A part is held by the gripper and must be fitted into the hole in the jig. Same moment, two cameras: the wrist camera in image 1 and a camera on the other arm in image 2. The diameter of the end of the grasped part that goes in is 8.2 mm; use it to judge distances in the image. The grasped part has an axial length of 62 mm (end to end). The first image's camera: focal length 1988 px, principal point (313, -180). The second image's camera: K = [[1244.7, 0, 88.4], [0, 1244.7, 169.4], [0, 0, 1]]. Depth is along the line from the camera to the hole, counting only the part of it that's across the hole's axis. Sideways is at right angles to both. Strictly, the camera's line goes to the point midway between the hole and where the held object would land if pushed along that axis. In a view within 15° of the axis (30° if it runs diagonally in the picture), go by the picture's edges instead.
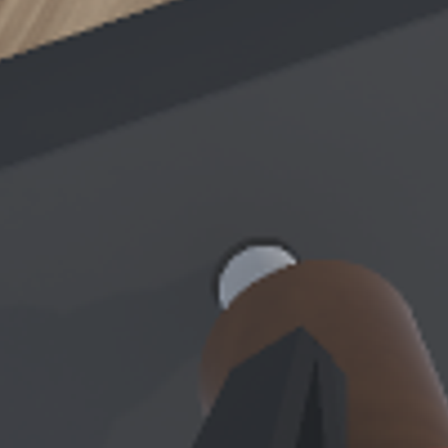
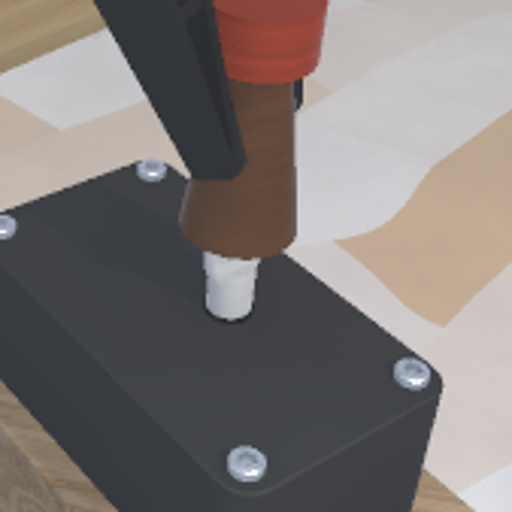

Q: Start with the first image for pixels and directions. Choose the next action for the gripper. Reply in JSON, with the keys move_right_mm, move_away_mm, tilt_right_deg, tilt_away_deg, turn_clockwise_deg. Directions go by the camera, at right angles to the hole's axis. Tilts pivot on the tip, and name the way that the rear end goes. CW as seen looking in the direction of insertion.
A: {"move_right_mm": 0.0, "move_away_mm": 0.0, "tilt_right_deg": 0, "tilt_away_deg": 0, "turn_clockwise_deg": 0}
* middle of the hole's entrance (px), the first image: (257, 282)
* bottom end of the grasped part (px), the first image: (259, 284)
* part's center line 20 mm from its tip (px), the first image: (316, 377)
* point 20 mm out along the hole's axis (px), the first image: (314, 374)
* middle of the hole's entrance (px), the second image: (228, 307)
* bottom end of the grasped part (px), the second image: (228, 304)
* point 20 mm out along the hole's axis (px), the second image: (238, 217)
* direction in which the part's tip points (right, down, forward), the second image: [-0.03, 0.83, 0.56]
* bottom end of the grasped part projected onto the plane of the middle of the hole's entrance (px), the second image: (228, 307)
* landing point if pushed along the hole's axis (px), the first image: (257, 282)
